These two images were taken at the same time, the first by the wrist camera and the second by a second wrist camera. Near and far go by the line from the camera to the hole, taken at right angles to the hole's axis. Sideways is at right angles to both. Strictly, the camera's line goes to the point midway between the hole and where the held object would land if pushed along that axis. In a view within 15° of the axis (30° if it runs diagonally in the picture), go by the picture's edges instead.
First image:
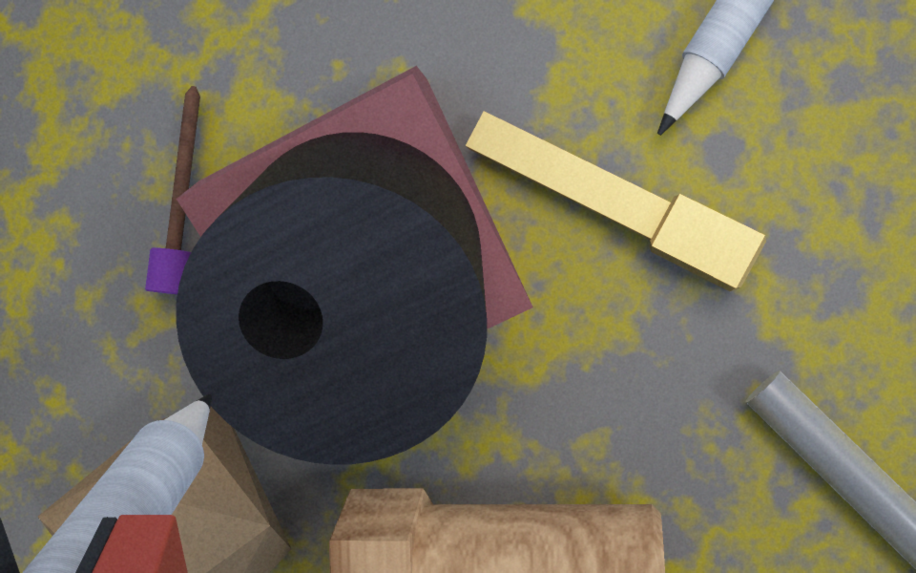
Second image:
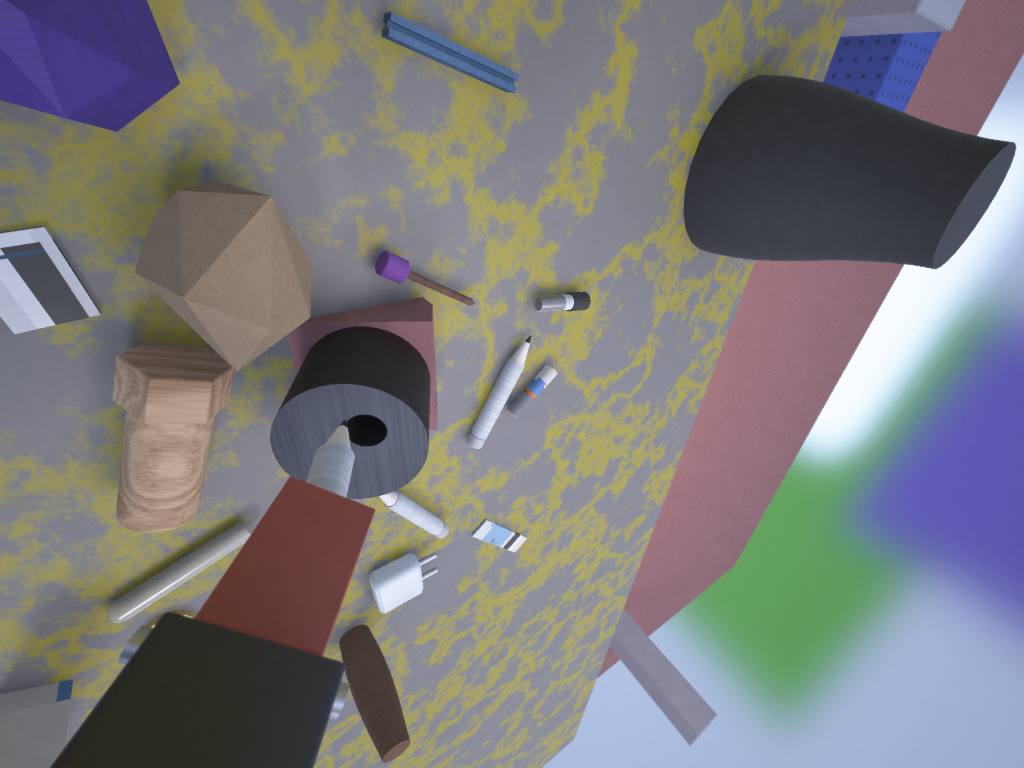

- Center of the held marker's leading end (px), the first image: (208, 397)
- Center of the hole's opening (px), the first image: (280, 320)
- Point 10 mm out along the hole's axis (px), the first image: (270, 340)
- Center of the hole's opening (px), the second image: (365, 430)
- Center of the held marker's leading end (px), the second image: (344, 421)
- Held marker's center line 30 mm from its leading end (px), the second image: (329, 477)
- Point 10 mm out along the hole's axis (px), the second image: (362, 447)
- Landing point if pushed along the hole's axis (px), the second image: (350, 400)
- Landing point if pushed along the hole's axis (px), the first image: (226, 367)

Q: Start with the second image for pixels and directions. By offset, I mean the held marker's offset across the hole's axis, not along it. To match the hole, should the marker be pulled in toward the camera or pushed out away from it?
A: Pushed out

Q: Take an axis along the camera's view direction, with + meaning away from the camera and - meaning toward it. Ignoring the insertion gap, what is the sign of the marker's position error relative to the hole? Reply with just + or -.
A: -

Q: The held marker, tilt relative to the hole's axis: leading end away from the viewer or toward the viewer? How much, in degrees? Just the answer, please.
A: Away, 3°

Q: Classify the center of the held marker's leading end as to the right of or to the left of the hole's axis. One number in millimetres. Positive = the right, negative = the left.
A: -8.4

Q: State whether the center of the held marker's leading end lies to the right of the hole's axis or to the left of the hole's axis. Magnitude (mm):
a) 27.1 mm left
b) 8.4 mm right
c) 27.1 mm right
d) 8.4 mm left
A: d
